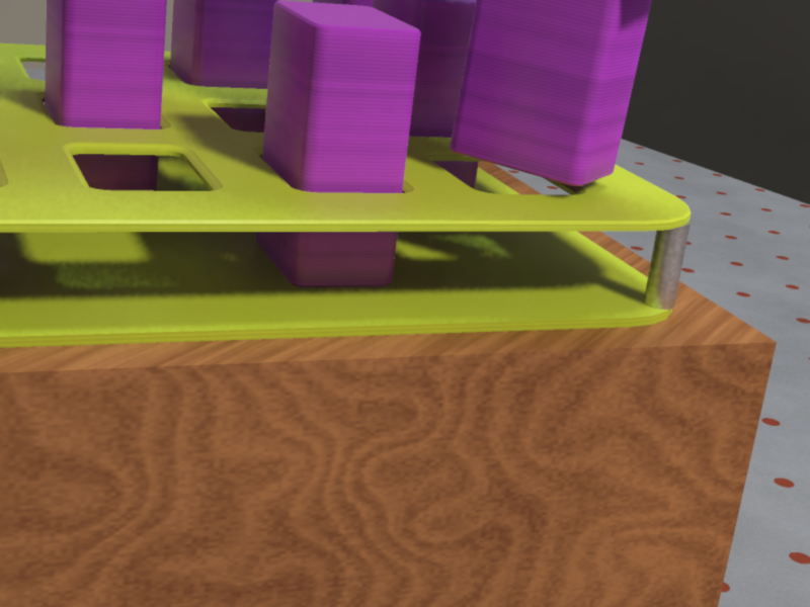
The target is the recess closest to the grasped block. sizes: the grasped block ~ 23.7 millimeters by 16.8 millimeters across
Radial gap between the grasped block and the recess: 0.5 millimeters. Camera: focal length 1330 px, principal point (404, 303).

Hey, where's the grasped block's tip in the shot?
(531, 162)
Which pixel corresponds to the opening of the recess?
(502, 171)
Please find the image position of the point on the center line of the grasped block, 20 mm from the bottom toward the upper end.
(555, 40)
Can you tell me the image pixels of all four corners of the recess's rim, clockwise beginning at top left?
(425, 151), (518, 153), (584, 192), (484, 191)
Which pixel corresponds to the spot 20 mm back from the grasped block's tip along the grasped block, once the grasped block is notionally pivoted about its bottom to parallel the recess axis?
(549, 39)
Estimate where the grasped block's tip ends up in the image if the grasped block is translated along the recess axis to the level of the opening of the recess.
(528, 179)
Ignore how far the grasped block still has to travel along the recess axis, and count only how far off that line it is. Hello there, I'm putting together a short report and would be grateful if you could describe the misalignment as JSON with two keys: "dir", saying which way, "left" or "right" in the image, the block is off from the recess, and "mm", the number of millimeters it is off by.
{"dir": "right", "mm": 4.5}
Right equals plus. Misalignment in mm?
4.5 mm
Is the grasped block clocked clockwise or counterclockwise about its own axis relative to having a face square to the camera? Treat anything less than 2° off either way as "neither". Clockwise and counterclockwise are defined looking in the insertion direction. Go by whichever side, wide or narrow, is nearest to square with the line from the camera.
clockwise
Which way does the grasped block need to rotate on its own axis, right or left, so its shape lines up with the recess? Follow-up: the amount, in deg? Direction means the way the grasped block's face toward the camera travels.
left, 40°
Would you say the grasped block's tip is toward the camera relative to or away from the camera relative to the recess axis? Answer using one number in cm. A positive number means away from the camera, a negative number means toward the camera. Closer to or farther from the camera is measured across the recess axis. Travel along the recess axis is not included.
-0.27
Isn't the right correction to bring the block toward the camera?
No
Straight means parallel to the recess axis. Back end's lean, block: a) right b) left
a
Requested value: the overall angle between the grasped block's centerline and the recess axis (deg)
3°
